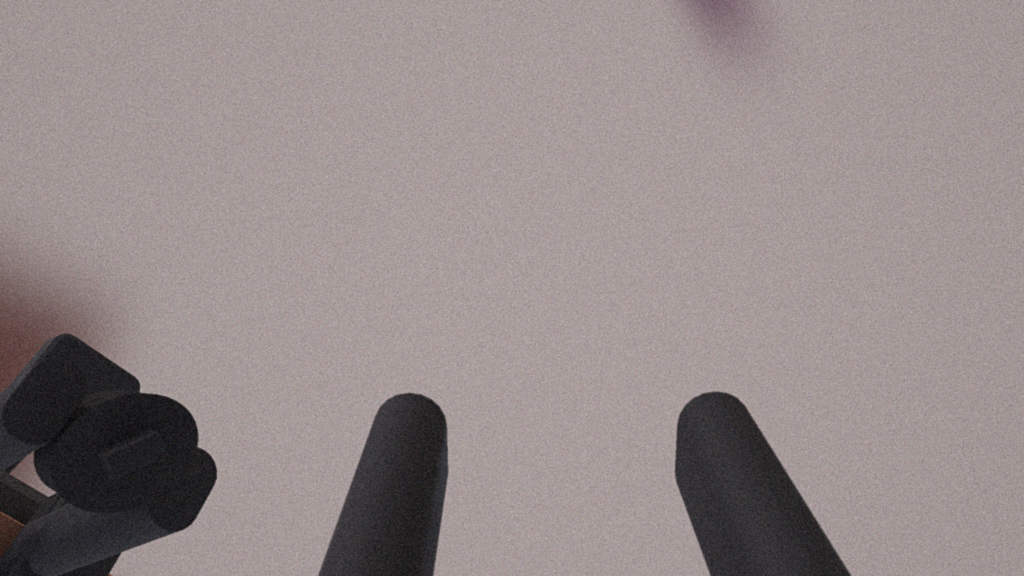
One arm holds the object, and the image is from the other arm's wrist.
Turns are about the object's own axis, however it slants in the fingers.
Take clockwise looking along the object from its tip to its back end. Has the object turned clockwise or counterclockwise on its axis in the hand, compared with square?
Clockwise
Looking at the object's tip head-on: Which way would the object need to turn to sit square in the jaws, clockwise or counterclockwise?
Counterclockwise
